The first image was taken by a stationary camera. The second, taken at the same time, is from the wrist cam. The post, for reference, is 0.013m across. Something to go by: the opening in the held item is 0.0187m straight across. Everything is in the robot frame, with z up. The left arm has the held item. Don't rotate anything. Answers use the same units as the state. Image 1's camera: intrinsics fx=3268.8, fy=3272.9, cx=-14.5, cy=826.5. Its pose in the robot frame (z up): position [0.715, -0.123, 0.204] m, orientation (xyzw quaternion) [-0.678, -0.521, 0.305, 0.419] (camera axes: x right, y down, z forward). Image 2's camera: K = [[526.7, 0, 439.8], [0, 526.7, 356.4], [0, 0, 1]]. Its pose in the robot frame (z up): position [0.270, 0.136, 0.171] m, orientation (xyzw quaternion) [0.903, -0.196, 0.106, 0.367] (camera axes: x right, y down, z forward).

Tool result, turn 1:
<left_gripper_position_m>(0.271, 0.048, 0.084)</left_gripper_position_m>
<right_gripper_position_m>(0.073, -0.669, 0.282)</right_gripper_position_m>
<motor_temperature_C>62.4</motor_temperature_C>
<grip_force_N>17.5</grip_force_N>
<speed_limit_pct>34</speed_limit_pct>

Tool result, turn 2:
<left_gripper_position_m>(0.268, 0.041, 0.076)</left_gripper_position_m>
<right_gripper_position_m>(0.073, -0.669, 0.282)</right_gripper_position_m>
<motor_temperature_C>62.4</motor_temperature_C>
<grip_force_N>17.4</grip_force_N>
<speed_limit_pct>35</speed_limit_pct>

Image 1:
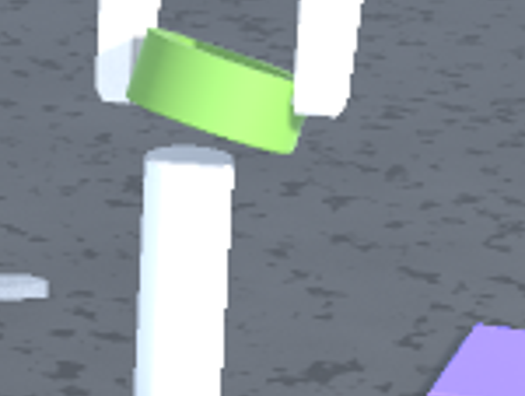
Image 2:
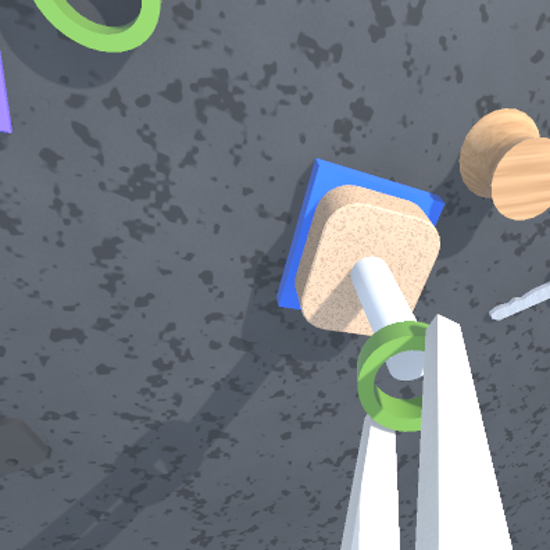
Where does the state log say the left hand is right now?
(0.268, 0.041, 0.076)

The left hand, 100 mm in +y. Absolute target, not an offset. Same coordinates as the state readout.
(0.268, 0.141, 0.076)

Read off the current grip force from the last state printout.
17.4 N

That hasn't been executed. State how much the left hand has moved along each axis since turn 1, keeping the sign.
(-0.003, -0.007, -0.008)
